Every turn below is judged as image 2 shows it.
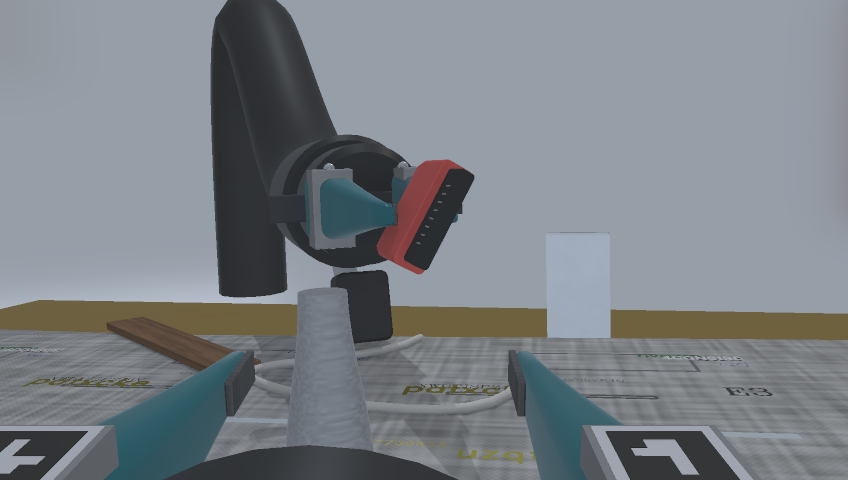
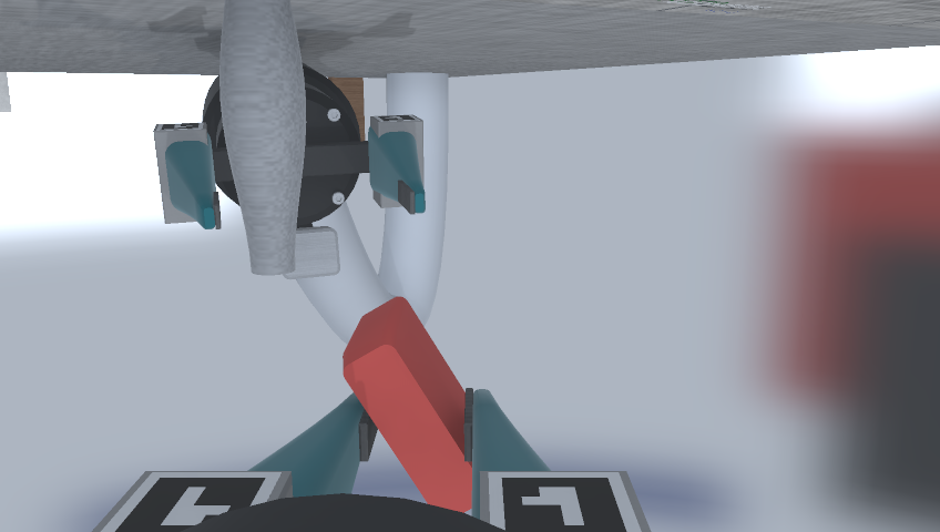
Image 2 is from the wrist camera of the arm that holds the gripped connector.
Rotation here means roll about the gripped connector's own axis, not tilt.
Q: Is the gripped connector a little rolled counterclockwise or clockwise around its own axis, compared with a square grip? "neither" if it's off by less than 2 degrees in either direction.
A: Counterclockwise
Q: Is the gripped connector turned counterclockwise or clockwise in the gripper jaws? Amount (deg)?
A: 30 degrees counterclockwise
